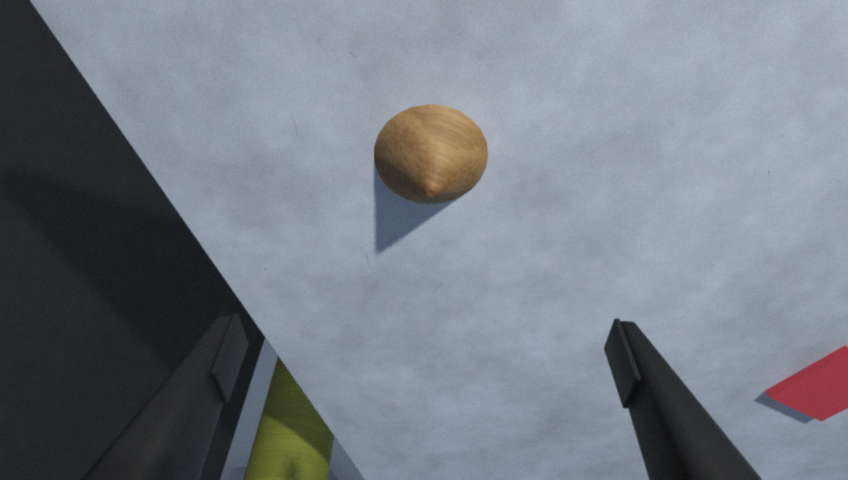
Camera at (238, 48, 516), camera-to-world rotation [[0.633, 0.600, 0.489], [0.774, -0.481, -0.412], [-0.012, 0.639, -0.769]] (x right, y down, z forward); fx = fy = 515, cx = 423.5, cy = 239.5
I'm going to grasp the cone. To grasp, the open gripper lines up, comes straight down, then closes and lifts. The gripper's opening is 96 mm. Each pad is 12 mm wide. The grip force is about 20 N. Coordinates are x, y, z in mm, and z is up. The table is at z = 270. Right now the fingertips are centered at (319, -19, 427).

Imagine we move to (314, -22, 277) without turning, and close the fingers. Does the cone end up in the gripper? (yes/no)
no
